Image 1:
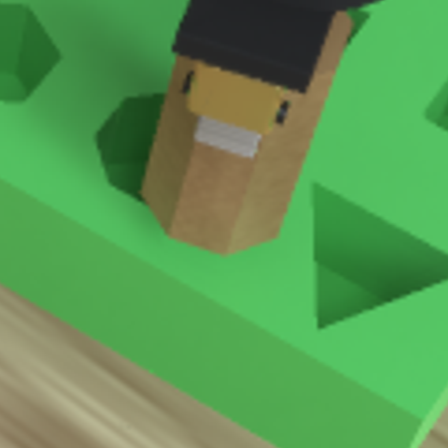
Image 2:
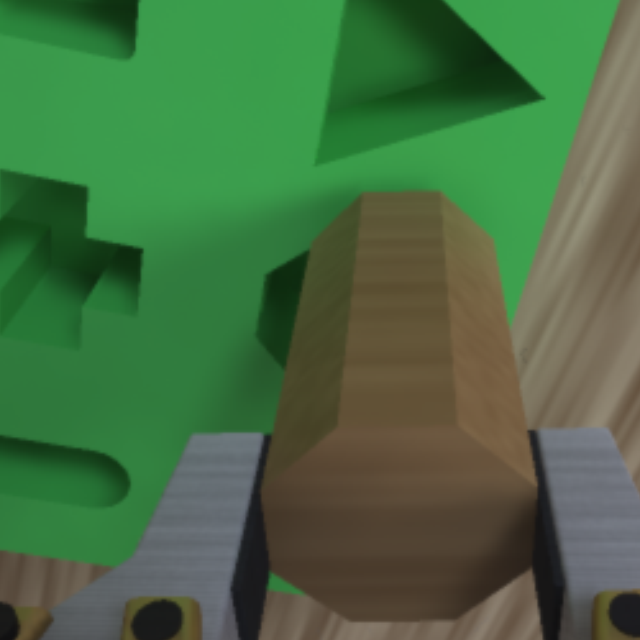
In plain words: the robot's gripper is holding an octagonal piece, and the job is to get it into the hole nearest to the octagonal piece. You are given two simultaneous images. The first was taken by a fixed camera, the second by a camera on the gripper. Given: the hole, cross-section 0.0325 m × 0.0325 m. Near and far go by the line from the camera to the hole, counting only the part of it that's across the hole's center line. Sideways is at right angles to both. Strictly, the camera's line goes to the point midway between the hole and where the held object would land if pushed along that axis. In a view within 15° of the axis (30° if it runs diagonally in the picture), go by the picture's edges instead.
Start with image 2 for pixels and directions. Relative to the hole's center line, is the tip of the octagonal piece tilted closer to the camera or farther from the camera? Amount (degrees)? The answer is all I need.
0 deg
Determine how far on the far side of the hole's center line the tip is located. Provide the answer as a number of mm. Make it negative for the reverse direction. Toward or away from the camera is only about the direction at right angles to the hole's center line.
-13
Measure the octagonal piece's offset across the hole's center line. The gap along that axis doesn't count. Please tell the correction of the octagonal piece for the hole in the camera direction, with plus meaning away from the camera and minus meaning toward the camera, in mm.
+13 mm
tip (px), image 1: (216, 193)
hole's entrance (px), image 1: (172, 151)
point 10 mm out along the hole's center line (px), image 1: (179, 124)
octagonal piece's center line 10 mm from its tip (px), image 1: (224, 167)
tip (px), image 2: (403, 272)
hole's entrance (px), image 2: (348, 322)
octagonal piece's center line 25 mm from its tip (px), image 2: (402, 356)
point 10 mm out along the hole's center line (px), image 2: (345, 353)
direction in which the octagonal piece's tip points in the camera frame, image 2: [-0.01, -0.50, 0.87]
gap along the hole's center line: 4 mm
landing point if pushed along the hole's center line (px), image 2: (403, 261)
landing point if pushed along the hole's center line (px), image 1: (213, 203)
